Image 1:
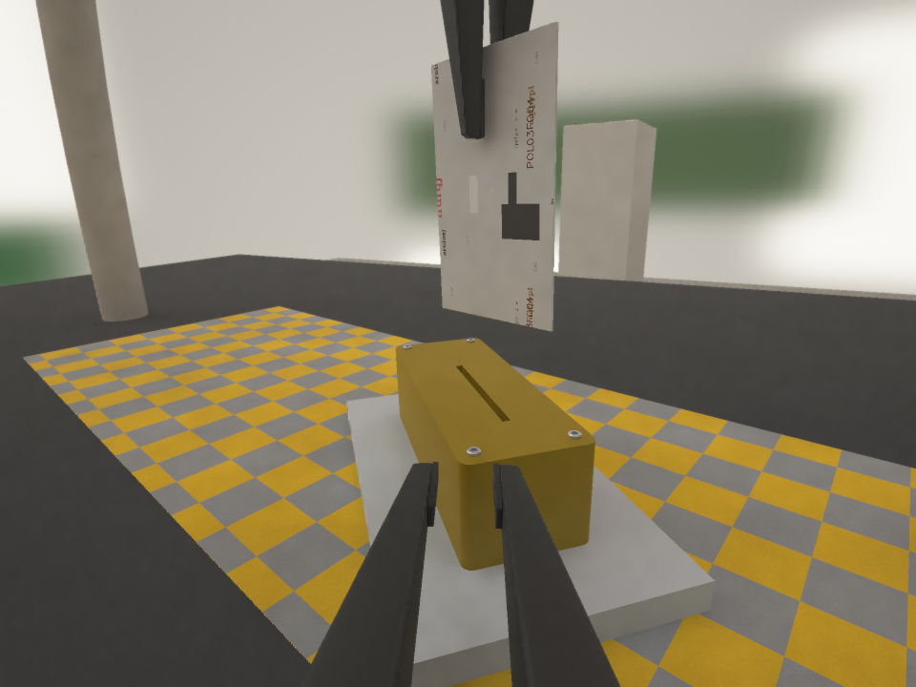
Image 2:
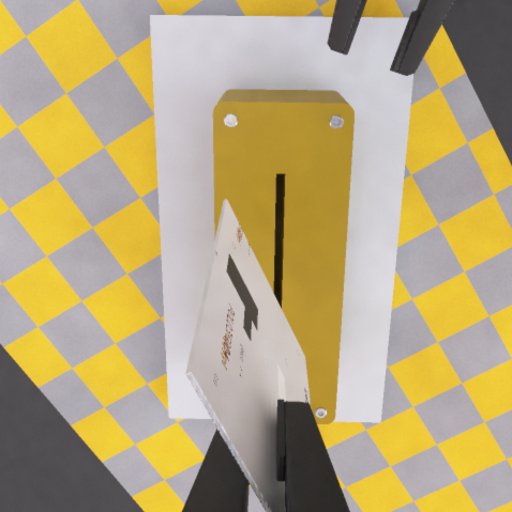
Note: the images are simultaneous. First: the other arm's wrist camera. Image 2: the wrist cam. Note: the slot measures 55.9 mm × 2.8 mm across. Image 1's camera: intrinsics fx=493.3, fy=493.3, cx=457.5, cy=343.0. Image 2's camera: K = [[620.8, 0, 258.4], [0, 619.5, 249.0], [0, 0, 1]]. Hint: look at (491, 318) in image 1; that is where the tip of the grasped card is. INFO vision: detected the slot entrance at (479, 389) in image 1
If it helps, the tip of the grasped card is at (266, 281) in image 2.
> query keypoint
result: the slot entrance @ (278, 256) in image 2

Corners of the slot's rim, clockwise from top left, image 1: (455, 366), (462, 365), (510, 420), (502, 421)
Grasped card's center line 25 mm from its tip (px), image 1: (490, 247)
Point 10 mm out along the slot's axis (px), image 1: (479, 364)
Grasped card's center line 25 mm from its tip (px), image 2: (266, 323)
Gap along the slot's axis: 28.1 mm
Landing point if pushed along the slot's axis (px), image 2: (267, 247)
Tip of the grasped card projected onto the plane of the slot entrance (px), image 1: (491, 391)

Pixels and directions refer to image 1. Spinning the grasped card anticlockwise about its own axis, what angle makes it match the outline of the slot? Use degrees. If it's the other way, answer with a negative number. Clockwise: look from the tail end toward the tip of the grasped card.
-25.2

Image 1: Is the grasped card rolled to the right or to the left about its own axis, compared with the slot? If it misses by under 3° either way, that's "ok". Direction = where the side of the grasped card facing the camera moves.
Right

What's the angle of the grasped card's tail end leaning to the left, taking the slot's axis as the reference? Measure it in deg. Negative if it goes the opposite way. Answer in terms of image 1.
0.9

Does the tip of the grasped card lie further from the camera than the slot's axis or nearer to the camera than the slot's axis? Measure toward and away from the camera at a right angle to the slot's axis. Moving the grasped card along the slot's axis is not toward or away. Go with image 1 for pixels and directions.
Nearer

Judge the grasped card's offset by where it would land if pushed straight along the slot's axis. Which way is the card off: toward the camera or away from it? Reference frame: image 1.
Toward the camera, 1.8 mm.

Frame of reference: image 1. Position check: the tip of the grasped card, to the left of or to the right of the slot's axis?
Right

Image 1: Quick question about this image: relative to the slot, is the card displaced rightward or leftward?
It's displaced rightward.

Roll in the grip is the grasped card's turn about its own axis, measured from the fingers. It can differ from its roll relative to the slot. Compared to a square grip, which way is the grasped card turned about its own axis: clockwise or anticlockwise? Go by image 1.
Anticlockwise

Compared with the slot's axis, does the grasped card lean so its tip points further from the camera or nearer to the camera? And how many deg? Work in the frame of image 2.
0.9° nearer
